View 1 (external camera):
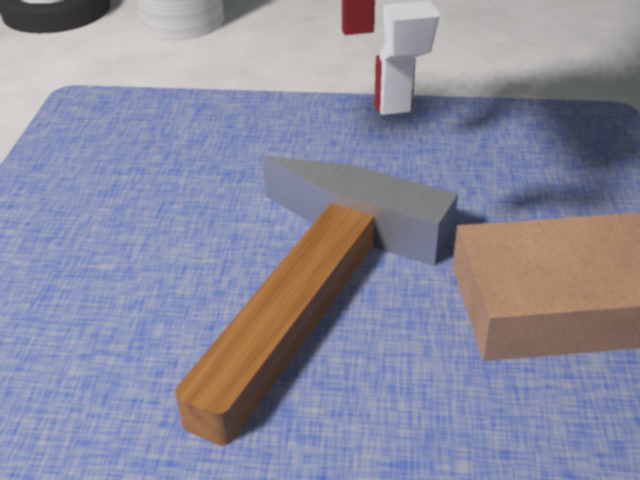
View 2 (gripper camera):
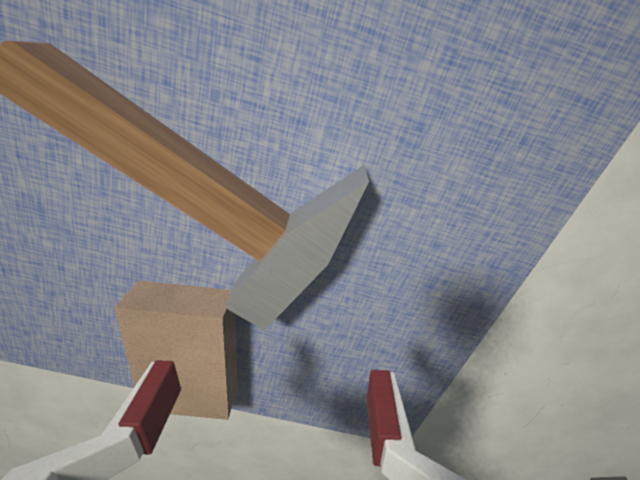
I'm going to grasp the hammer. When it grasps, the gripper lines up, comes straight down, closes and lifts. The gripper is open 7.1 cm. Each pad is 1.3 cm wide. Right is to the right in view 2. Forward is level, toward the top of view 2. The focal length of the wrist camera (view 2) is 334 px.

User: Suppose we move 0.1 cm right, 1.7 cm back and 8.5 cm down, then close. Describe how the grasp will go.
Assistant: A finger hits the hammer on the way in.

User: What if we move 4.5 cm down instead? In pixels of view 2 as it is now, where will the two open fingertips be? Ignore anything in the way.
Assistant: (215, 299) and (359, 304)

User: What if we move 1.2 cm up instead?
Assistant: (163, 405) and (371, 415)
